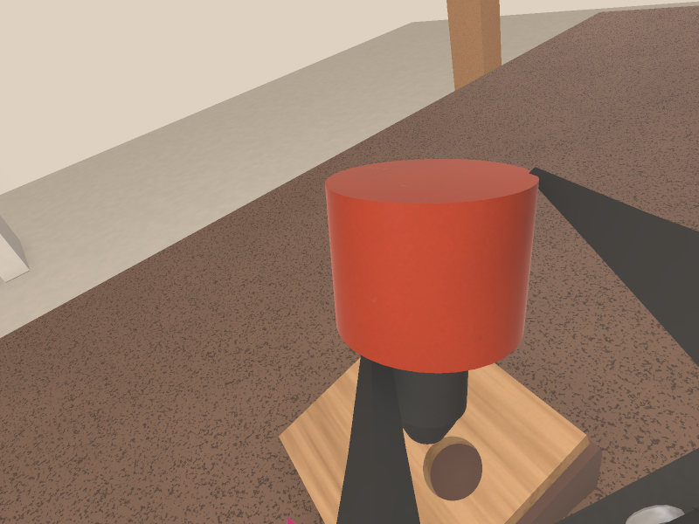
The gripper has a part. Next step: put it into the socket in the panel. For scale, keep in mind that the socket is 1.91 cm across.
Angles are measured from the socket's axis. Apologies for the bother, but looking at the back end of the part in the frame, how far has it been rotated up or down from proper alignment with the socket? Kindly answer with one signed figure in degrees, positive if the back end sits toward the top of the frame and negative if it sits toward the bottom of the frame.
+24°

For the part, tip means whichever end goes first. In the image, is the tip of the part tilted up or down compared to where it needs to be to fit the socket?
down

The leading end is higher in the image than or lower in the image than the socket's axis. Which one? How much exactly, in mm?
higher, 3.8 mm

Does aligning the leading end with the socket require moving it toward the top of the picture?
no

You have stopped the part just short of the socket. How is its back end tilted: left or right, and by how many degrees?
Right, 22°

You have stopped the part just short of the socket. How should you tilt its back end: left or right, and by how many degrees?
Left, 22°

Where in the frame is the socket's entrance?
(451, 467)

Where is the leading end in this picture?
(425, 429)

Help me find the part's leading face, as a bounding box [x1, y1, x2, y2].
[406, 416, 445, 444]

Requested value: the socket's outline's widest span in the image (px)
64 px

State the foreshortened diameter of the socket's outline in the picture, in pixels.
59 px

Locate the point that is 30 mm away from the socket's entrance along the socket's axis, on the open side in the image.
(414, 431)

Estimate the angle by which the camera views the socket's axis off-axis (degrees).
25 degrees

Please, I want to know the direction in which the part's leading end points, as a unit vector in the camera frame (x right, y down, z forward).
[0.06, 0.93, 0.38]

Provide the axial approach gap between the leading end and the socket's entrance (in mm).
21.2 mm

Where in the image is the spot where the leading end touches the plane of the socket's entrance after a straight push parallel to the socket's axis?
(450, 454)

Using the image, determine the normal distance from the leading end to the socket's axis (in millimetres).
3.8 mm
